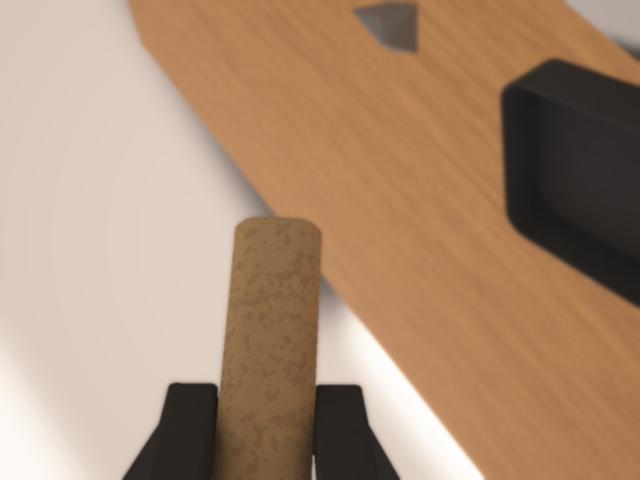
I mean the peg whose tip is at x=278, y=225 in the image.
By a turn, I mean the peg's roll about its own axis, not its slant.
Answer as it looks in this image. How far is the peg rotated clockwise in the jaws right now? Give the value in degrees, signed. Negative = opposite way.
-4.1
